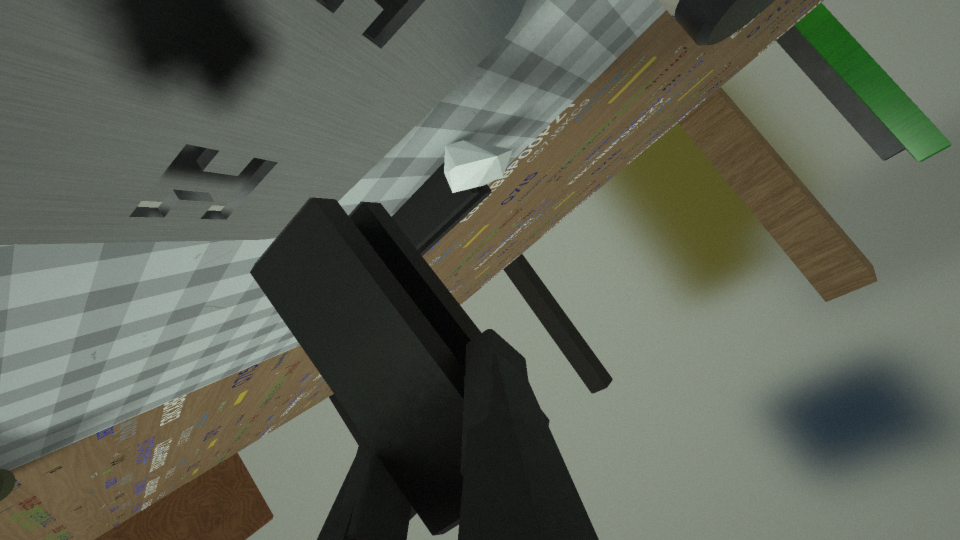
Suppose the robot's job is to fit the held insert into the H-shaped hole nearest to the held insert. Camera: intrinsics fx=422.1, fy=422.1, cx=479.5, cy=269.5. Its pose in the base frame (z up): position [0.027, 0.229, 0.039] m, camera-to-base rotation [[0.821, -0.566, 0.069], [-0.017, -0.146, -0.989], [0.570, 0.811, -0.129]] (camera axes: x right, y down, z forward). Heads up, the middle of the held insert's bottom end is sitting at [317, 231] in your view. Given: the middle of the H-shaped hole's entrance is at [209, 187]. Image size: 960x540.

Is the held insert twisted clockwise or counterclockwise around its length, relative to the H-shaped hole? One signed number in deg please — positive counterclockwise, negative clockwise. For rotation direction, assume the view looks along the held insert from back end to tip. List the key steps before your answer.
Across its tip, its midline runs from [291, 260] to [344, 200]
Matched to the H-shaped hole, that would run from [290, 260] to [344, 200]
So it's rolled about 1° counterclockwise
=> 1
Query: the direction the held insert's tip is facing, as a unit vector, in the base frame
[-0.06, -0.02, -1.00]
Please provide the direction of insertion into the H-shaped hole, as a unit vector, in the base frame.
[0.00, 0.00, -1.00]
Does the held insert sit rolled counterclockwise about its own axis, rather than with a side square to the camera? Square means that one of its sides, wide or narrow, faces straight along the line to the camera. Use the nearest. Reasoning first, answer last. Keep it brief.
Across its tip, its midline runs from [291, 260] to [344, 200]
Square to the camera, that would run from [276, 257] to [355, 206]
So it's rolled about 34° counterclockwise
=> yes
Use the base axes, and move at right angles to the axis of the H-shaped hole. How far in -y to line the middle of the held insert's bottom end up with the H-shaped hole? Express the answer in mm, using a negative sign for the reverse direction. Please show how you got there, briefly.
Move right ≈ -14.8 mm, along [0.96, -0.27, 0.00]
Move away from the camera ≈ 6.1 mm, along [-0.27, -0.96, 0.00]
y: -14.8 × -0.27 + 6.1 × -0.96 = -1.9 mm
=> 1.9
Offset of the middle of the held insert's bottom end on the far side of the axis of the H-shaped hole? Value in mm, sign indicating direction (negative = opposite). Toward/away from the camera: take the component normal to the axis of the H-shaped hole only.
-6.1
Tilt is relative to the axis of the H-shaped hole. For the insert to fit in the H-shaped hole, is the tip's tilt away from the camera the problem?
Yes
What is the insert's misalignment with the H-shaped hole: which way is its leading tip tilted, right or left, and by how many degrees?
Left, 3 degrees
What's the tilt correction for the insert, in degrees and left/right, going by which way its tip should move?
3° right
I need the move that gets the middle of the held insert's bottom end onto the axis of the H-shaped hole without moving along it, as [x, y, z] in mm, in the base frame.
[-15.9, -1.8, 0.0]
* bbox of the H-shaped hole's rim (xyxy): [130, 146, 276, 219]
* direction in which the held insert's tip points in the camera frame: [-0.62, -0.77, 0.15]
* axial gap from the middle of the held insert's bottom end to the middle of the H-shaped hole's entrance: 24.6 mm
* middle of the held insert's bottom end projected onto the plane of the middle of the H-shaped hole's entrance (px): [262, 147]
